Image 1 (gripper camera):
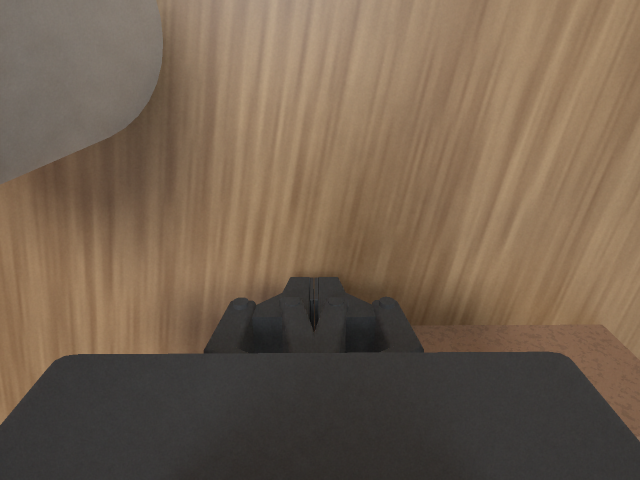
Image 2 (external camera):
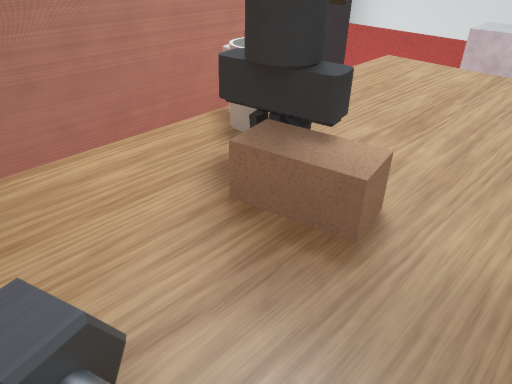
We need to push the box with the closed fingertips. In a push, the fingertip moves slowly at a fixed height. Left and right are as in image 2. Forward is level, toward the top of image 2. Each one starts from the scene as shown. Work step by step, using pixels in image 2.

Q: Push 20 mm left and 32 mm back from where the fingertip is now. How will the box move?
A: Center of mass: [307, 174]
Path: [277, 157] to [256, 172]
Looking along the push, its line passes 54 mm right of the center of mass.
Pushing on the right turns it counterclockwise.
Answer: It slides, and turns counterclockwise by about 25° (seen from above).

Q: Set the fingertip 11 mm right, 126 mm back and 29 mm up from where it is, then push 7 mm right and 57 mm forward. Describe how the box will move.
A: Center of mass: [307, 174]
Path: [305, 200] to [306, 162]
Looking along the push, its line passes 2 mm left of the center of mass.
That leaves almost no lever to turn it.
Answer: It slides along with almost no turn.

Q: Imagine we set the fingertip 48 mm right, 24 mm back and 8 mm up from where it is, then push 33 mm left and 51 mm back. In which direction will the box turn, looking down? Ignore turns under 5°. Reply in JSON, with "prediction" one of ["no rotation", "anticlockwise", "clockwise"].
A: Center of mass: [307, 174]
Path: [332, 162] to [301, 190]
The line of the push goes through the center of mass.
That leaves almost no lever to turn it.
Answer: {"prediction": "no rotation"}
